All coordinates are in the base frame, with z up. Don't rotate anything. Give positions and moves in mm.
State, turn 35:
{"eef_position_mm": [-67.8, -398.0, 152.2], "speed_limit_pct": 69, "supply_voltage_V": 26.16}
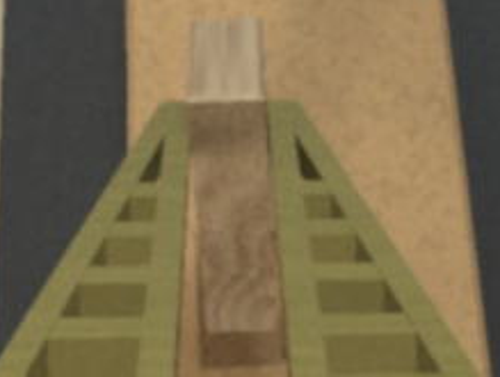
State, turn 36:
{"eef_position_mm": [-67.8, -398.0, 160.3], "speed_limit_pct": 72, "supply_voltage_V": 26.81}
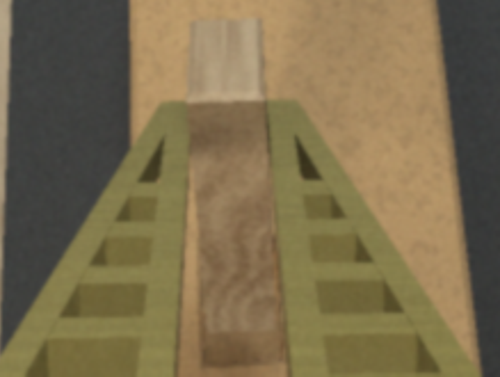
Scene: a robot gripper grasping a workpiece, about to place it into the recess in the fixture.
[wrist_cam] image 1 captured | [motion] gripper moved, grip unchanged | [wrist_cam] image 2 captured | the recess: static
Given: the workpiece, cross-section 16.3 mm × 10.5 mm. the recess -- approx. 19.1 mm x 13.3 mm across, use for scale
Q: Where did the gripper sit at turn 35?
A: [-67.8, -398.0, 152.2]

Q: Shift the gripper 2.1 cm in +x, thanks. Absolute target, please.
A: [-46.8, -398.0, 160.3]
